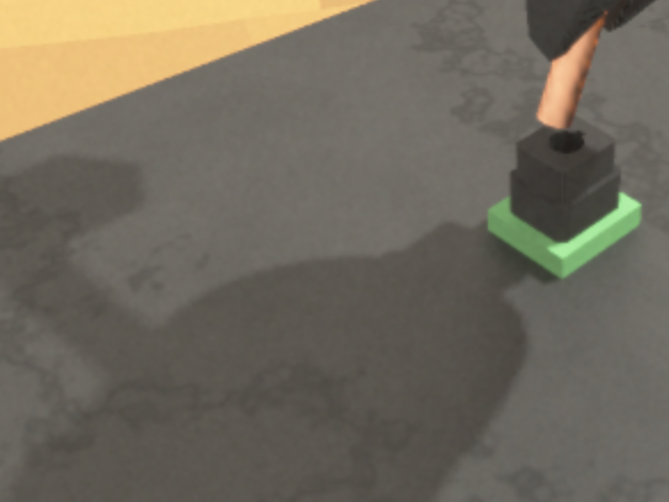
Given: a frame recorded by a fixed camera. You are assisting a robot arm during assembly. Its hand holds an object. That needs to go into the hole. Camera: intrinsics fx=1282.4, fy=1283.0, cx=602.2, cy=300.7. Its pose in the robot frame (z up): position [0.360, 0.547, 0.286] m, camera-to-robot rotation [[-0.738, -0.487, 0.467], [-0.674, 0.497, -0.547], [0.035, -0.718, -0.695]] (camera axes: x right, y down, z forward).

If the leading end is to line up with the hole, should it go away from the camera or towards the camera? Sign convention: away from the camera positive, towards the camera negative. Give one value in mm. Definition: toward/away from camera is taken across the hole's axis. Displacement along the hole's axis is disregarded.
3.3
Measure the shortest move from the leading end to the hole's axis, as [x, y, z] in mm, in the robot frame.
[-0.2, -4.7, 0.0]
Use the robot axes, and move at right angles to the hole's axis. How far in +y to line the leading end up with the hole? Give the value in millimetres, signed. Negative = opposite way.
-4.7
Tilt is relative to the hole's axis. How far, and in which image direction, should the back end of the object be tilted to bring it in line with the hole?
15.5° to the left
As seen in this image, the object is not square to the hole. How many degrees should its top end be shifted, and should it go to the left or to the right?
15.5 degrees, to the left
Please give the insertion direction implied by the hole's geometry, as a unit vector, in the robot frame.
[0.00, 0.00, -1.00]
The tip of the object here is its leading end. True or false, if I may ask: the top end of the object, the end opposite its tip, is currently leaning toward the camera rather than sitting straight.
False
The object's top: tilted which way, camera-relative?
Away from the camera.
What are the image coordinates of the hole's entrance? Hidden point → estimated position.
(565, 142)
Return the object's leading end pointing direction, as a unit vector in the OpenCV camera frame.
[-0.30, 0.84, 0.46]
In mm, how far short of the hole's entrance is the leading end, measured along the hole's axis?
9.8 mm
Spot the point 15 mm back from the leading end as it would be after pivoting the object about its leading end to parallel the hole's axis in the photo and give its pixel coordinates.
(554, 74)
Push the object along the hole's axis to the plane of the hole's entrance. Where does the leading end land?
(553, 149)
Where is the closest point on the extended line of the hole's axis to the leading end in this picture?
(566, 113)
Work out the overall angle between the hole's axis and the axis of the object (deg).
21.1
